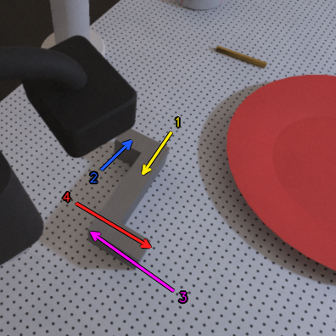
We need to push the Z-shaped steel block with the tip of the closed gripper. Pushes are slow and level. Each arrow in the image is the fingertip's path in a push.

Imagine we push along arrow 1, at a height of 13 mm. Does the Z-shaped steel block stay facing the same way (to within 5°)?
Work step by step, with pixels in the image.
The push goes from [170, 132] to [143, 173].
In the image, it goes mostly down.
The center of mass is at [129, 193].
The push's line passes through the center of mass.
Pushing down, through the center of mass, slides it with almost no turn.
Answer: Yes.
